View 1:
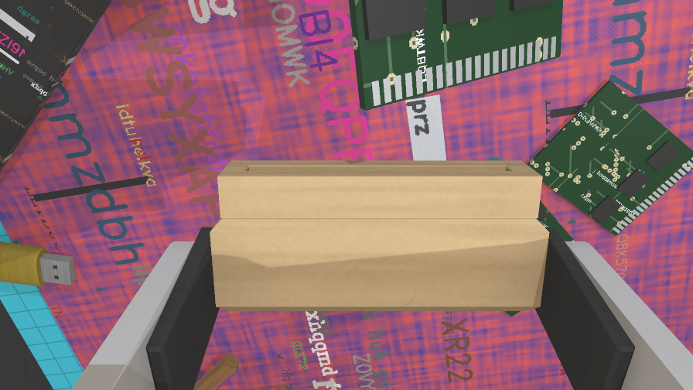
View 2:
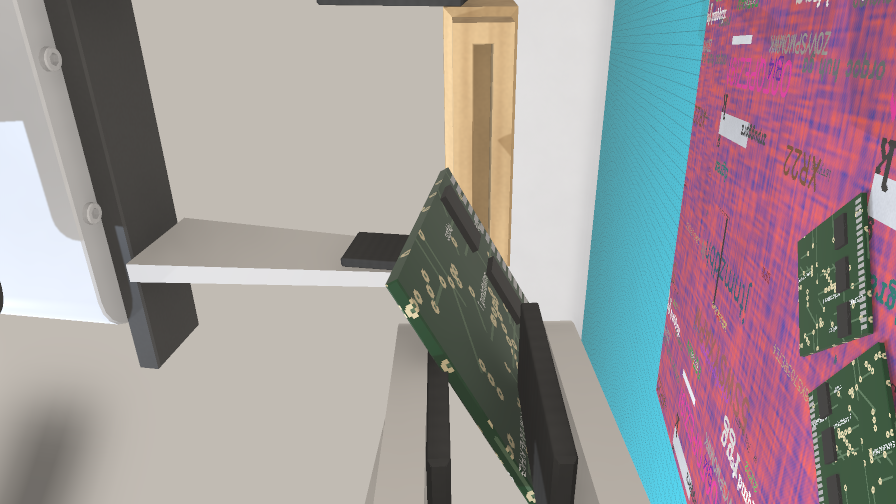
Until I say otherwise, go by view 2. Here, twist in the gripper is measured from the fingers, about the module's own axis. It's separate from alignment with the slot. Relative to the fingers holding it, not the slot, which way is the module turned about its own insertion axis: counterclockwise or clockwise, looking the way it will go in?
Counterclockwise
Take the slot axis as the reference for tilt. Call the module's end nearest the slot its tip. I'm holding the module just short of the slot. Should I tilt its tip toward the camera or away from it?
Toward the camera.
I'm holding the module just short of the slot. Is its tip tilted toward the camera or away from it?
Away from the camera.
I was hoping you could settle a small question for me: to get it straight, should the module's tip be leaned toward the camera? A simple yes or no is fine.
Yes
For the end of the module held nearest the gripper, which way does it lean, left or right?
left
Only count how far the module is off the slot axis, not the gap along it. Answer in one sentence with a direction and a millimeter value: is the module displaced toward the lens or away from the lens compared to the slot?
It is displaced 15.4 mm away from the lens.
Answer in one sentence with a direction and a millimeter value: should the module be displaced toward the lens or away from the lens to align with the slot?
It should be displaced 15.4 mm toward the lens.
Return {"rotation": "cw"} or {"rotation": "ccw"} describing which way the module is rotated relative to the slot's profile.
{"rotation": "ccw"}
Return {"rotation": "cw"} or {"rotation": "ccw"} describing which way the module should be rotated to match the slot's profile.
{"rotation": "cw"}
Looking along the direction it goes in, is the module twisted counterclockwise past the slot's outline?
Yes.
